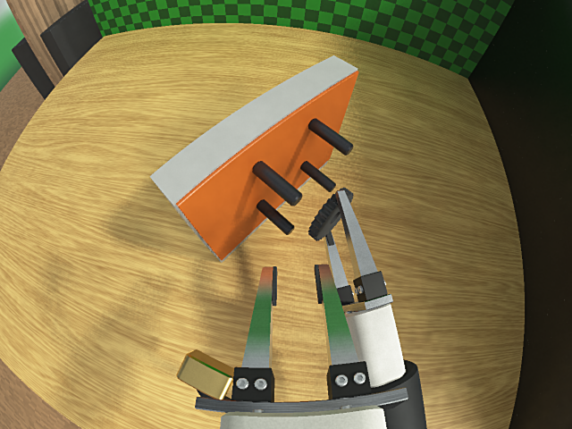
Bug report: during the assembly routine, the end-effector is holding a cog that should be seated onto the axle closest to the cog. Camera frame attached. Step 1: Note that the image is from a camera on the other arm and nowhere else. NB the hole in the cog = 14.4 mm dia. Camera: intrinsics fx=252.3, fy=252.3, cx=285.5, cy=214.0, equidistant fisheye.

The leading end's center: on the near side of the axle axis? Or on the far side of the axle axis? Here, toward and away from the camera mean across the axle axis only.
far side
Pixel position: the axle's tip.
(298,200)
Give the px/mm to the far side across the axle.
0.3
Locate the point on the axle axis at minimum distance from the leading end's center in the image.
(318,218)
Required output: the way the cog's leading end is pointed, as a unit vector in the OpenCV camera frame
[-0.72, -0.60, 0.35]
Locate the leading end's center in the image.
(327,211)
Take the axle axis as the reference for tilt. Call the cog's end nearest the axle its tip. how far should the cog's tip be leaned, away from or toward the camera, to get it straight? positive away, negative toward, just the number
-7°
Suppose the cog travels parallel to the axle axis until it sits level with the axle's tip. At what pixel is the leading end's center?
(308,195)
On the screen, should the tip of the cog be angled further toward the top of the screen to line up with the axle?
Yes
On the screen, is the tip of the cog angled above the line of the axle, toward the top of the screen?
No
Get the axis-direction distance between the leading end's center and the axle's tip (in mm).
23
